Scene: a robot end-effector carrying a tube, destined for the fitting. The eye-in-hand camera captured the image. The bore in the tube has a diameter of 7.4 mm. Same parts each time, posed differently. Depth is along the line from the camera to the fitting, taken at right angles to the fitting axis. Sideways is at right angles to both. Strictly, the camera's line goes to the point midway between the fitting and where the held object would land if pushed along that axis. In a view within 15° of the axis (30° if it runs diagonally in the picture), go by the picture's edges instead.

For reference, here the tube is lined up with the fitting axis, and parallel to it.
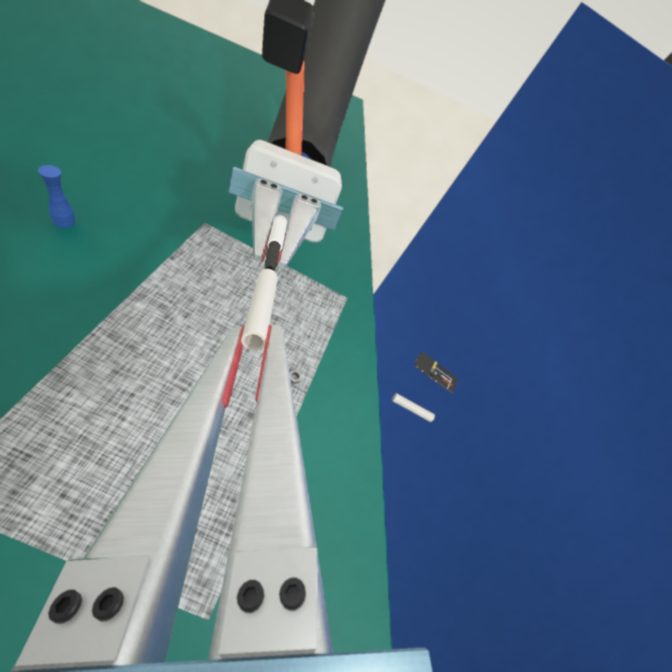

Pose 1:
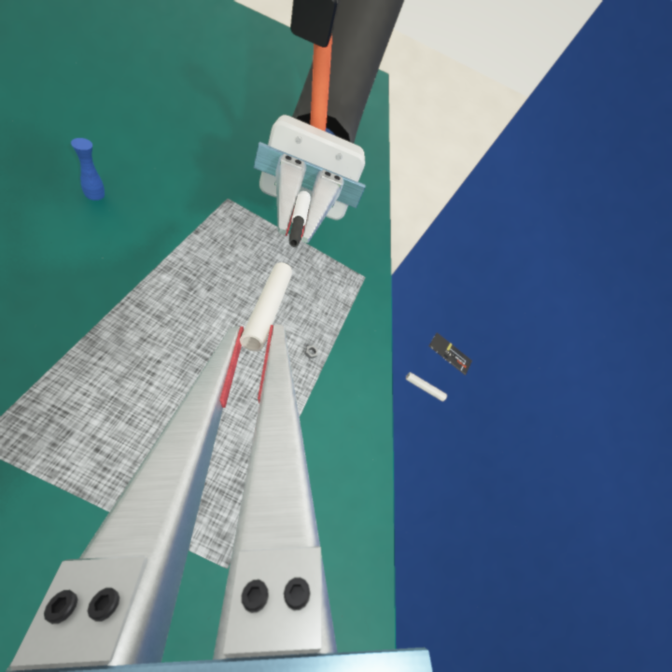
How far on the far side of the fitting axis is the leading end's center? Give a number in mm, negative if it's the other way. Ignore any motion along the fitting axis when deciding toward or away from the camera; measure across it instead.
3.1

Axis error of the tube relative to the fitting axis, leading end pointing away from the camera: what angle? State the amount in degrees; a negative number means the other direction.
-5

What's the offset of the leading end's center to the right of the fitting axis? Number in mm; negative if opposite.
-2.3
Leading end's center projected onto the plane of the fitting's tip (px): (288, 246)

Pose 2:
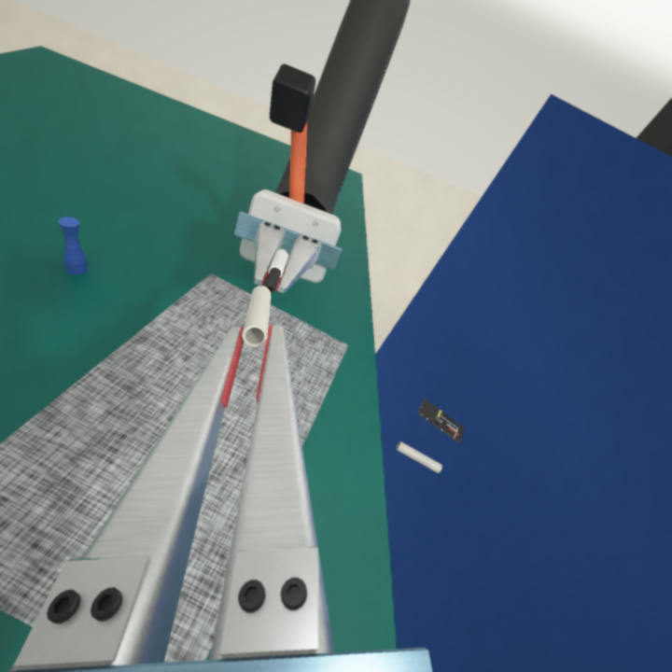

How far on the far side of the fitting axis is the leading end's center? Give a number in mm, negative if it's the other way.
1.6

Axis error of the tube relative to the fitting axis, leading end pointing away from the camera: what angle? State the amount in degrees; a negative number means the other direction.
5

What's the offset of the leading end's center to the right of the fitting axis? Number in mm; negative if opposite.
-2.9
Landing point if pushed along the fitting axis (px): (263, 290)

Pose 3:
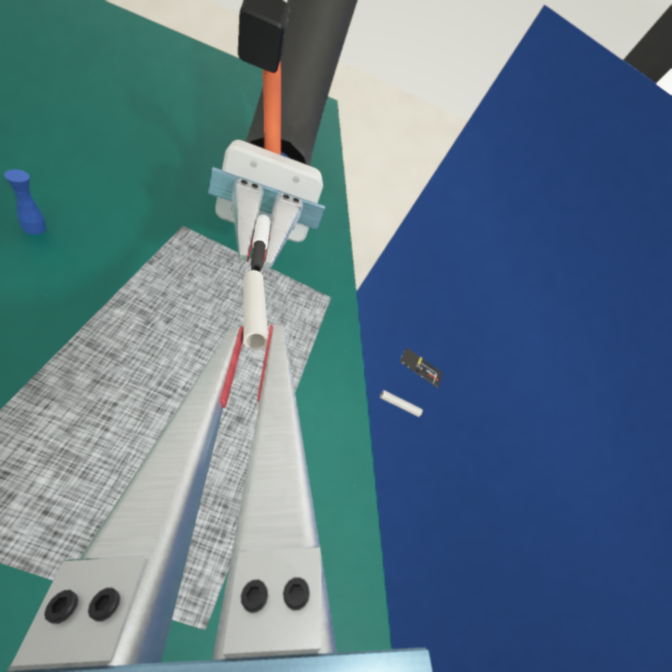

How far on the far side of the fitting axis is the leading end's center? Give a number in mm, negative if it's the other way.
1.9

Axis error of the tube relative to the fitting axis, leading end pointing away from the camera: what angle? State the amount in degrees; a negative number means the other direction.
2

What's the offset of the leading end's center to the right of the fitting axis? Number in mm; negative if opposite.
-0.6
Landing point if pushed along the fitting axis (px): (254, 271)

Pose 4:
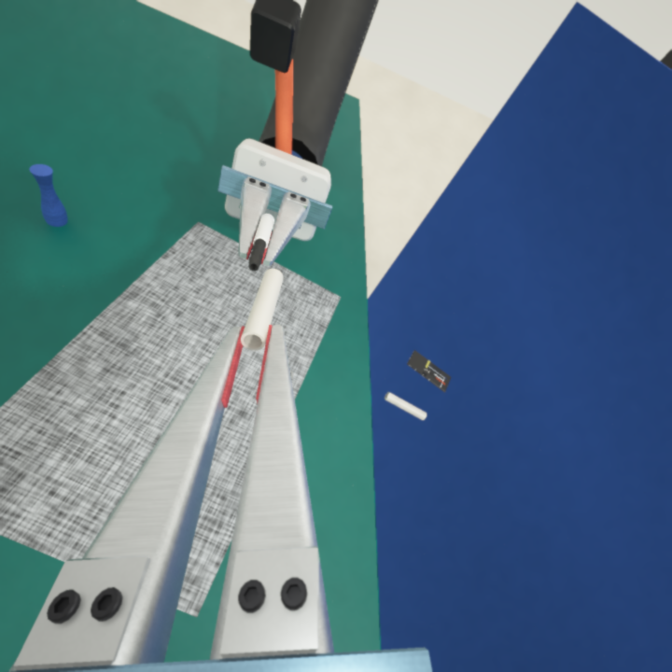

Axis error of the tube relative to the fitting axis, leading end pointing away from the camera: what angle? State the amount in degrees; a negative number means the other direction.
-2

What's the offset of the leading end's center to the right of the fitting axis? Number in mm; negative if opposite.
11.2
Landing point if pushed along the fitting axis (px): (275, 266)

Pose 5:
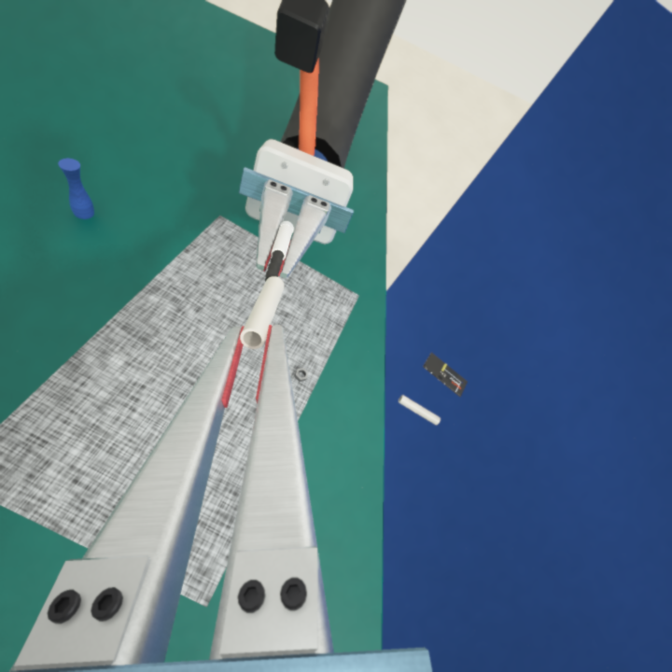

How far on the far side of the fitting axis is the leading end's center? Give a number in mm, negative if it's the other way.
-2.0

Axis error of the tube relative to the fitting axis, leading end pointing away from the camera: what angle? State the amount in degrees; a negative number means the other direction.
8

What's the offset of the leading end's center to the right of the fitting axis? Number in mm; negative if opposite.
2.8
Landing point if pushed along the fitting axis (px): (276, 279)

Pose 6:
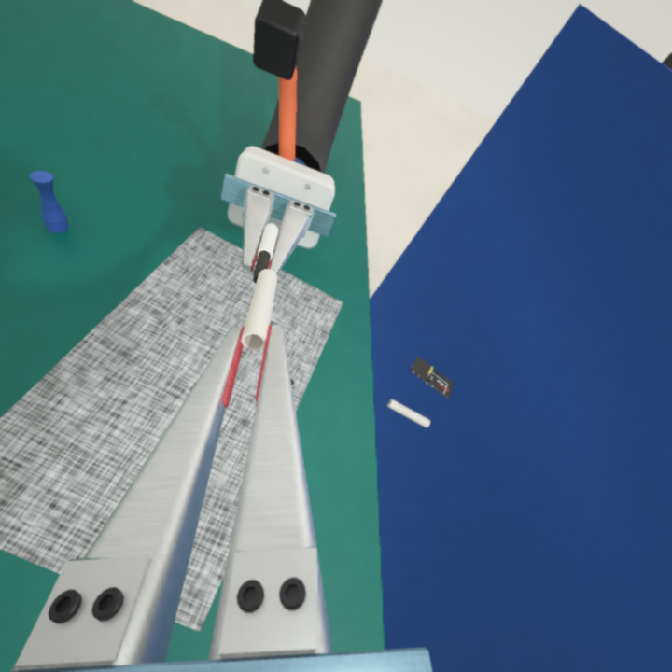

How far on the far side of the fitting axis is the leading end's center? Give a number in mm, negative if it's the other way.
-5.1

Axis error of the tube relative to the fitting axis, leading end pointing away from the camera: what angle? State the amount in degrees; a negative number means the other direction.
0

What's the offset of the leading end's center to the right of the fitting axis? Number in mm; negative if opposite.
4.4
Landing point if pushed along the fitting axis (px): (268, 274)

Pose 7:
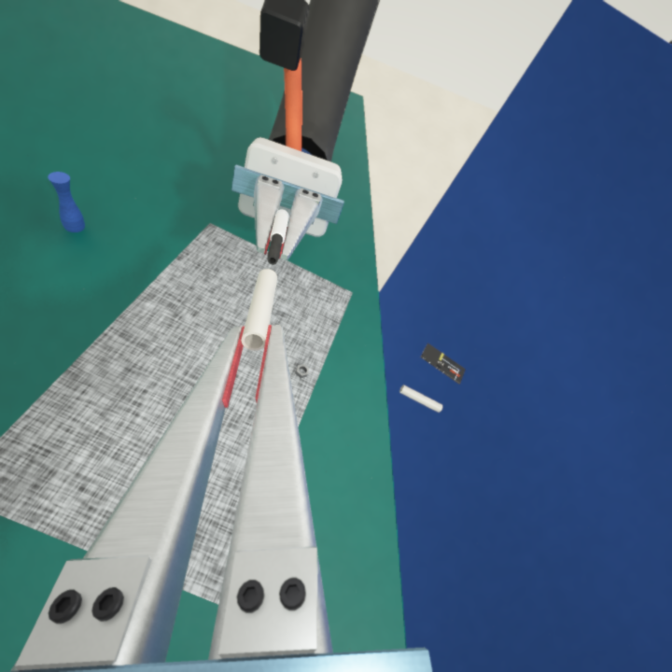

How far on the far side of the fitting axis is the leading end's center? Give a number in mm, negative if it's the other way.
1.4

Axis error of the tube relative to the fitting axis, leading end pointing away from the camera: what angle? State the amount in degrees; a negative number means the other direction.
0

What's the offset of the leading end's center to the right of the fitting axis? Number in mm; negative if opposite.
-0.6
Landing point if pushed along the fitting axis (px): (271, 262)
